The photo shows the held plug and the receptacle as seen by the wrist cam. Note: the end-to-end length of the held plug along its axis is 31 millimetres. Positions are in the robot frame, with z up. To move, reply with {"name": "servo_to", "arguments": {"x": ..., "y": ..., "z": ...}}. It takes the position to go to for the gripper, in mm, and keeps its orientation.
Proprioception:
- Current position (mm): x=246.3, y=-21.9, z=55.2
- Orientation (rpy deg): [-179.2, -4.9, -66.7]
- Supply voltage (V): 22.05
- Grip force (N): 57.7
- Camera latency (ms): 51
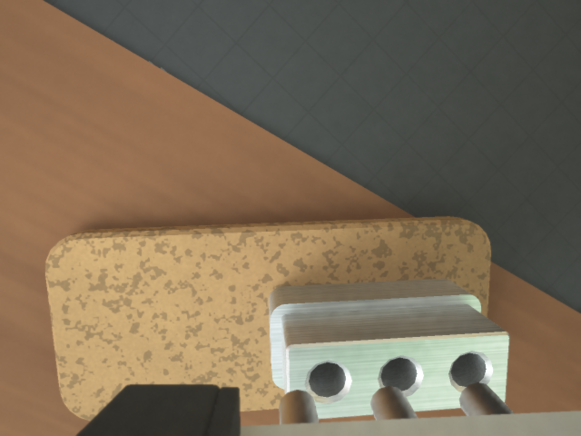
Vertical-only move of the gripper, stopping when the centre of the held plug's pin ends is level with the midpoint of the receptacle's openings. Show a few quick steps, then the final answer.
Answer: Now at x=246.3, y=-21.9, z=55.2
Move by x=0.0, y=0.0, z=-12.3
x: 246.3 + 0.0 = 246.3
y: -21.9 + 0.0 = -21.9
z: 55.2 - 12.3 = 42.9
Answer: {"name": "servo_to", "arguments": {"x": 246.3, "y": -21.9, "z": 42.9}}
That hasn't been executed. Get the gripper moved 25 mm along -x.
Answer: {"name": "servo_to", "arguments": {"x": 221.3, "y": -21.9, "z": 55.2}}
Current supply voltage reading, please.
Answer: 22.05 V
